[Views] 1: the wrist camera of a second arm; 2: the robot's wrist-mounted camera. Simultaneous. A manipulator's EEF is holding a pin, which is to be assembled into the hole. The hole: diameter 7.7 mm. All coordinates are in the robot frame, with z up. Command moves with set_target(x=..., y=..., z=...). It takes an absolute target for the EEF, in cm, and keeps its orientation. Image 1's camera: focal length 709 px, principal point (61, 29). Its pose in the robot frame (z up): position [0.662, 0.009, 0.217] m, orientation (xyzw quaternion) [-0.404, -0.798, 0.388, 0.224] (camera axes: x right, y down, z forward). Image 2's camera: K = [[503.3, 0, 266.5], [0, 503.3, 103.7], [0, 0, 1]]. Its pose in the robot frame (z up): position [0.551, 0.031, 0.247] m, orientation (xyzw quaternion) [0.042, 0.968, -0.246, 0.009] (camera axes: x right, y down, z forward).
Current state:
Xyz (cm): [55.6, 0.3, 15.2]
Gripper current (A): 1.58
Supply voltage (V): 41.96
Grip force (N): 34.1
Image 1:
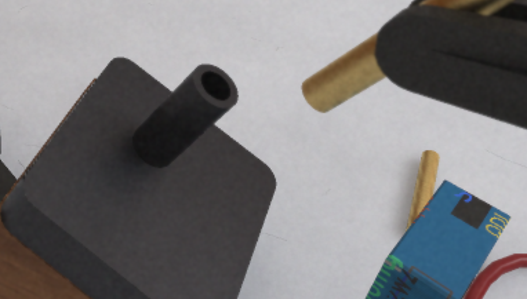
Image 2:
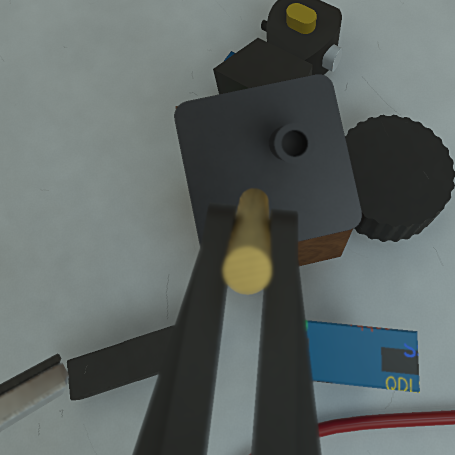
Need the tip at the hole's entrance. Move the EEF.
set_target(x=54.4, y=-1.9, z=13.4)

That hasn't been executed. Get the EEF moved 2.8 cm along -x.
set_target(x=52.8, y=0.3, z=15.2)
